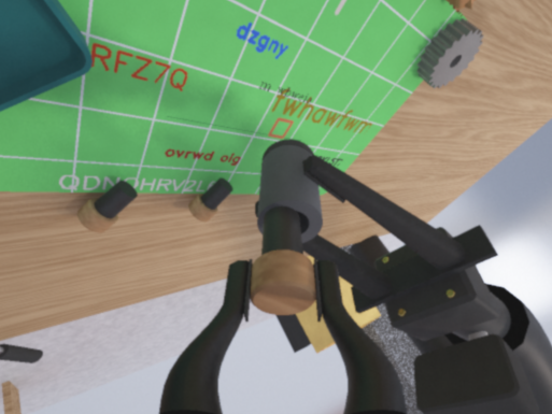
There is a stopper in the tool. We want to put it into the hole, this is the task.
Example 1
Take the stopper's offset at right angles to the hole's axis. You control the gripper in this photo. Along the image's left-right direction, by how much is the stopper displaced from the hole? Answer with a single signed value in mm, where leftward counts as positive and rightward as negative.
+3.6 mm

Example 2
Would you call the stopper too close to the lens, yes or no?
Yes

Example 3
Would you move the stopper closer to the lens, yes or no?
No
